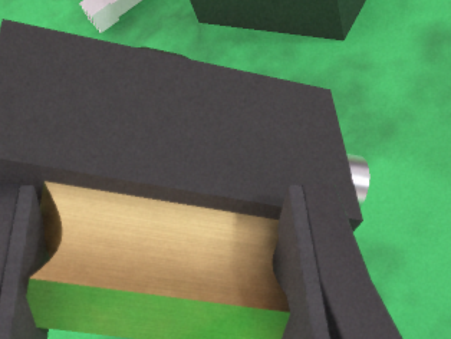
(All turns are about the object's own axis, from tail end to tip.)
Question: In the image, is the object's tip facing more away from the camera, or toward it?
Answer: away
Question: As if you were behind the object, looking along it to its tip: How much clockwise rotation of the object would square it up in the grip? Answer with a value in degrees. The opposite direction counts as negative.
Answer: -15
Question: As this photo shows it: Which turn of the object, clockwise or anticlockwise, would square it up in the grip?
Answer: anticlockwise
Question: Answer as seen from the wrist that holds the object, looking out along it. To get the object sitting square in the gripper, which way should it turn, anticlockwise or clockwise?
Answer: anticlockwise
